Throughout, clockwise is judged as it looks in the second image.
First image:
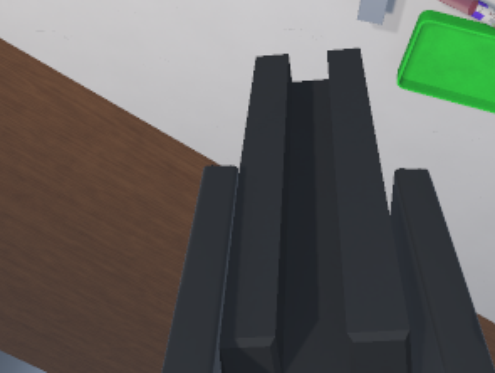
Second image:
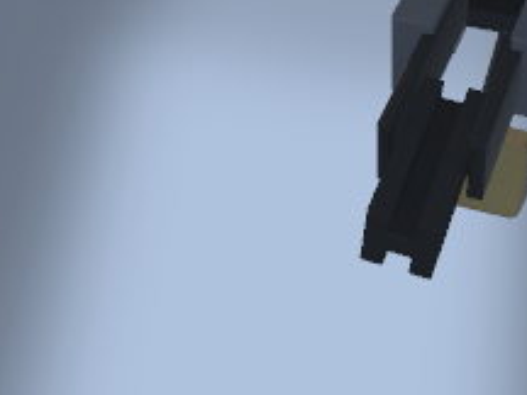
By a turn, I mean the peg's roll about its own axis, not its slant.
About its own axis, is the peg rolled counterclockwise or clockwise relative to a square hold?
Clockwise
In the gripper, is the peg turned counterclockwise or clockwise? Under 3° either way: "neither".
Clockwise
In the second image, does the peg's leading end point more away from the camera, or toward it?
Toward
